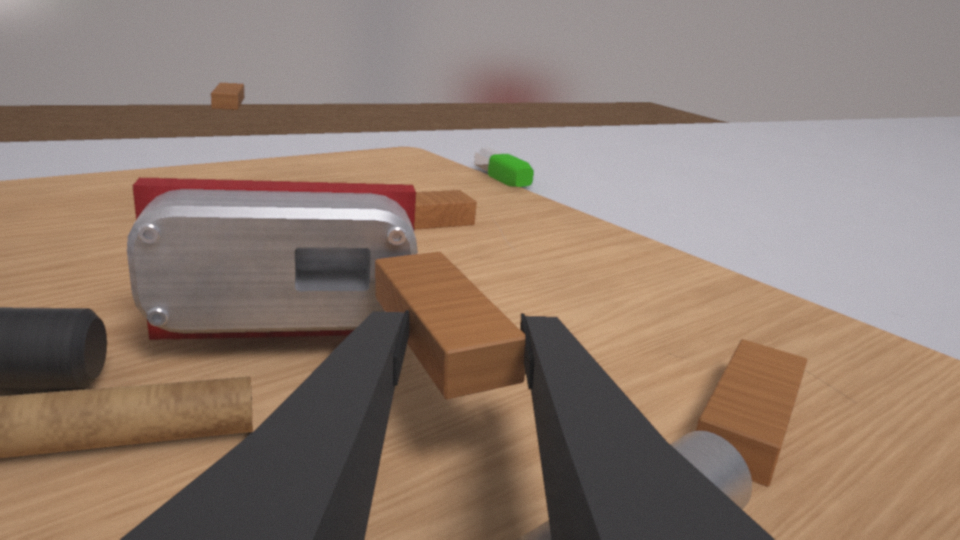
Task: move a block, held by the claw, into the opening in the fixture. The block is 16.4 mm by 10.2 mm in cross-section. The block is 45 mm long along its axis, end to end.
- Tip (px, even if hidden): (408, 274)
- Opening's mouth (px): (332, 269)
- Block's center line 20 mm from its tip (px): (438, 310)
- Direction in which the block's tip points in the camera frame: [-0.40, -0.38, 0.83]
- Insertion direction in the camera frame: [-0.21, -0.39, 0.90]
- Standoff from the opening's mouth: 2 mm
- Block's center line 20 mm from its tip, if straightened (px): (419, 312)
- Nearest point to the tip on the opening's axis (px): (333, 272)
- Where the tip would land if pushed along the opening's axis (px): (407, 271)
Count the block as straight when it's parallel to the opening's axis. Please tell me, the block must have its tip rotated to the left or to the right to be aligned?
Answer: To the right.
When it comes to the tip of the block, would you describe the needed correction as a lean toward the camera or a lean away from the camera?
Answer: Away
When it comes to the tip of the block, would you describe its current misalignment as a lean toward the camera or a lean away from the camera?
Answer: Toward
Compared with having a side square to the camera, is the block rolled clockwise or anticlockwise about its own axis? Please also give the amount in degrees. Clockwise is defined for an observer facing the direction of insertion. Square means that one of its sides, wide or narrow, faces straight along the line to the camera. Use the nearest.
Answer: 35.5° clockwise
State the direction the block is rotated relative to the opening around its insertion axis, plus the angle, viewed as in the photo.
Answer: counterclockwise, 3.0°
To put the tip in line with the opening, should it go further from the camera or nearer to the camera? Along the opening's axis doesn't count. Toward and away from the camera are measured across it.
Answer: Nearer
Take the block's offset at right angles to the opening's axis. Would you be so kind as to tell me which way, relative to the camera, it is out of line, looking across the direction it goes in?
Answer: Away from the camera
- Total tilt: 12.0°
